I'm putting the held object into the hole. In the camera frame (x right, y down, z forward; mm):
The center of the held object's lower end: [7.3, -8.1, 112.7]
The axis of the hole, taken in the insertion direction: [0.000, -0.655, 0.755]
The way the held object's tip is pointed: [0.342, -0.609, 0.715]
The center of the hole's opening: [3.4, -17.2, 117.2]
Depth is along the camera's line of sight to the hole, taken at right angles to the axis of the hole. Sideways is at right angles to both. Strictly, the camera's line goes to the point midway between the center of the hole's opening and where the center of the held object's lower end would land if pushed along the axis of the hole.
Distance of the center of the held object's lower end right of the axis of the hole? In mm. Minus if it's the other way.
+3.5
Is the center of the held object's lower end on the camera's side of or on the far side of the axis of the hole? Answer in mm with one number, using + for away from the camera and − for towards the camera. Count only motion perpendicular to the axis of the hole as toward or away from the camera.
+4.2
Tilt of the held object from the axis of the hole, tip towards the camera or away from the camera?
away
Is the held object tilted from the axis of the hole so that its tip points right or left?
right
